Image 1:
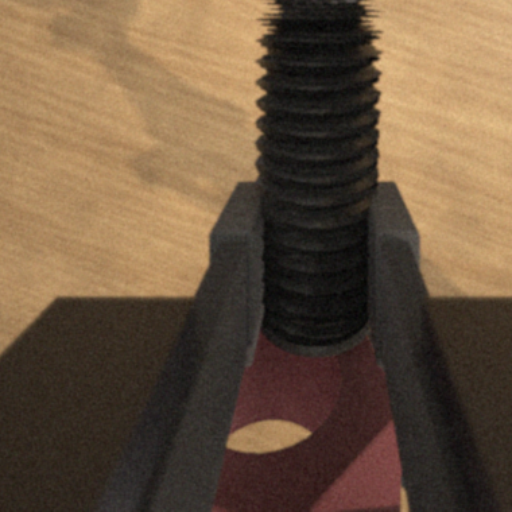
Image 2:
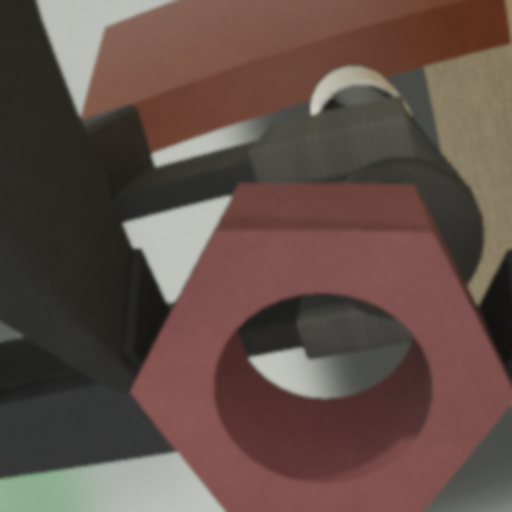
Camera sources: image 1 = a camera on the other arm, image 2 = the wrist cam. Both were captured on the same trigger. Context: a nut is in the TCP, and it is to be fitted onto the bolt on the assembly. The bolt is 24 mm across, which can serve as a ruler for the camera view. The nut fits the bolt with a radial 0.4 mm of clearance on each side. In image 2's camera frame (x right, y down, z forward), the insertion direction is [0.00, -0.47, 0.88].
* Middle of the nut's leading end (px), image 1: (266, 374)
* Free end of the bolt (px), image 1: (315, 310)
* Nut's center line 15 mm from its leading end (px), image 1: (266, 460)
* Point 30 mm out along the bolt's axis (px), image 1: (312, 453)
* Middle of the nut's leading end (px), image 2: (325, 319)
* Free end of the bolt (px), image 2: (401, 243)
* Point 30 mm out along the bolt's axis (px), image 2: (433, 342)
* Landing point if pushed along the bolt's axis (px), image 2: (325, 314)
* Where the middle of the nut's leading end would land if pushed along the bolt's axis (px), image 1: (267, 364)

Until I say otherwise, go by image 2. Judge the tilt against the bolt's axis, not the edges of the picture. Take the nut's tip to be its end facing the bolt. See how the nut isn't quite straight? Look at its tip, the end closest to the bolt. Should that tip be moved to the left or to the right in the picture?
Left

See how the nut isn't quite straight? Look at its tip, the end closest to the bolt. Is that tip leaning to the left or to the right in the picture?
Right

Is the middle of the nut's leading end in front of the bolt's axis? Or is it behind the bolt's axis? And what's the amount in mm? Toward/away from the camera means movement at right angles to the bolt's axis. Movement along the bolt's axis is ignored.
9 mm behind

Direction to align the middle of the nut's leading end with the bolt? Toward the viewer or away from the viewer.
Toward

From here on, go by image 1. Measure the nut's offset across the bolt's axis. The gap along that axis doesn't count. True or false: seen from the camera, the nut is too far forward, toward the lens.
True

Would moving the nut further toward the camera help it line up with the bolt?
No

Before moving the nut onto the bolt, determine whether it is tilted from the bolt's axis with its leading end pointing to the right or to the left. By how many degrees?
0.3 deg left
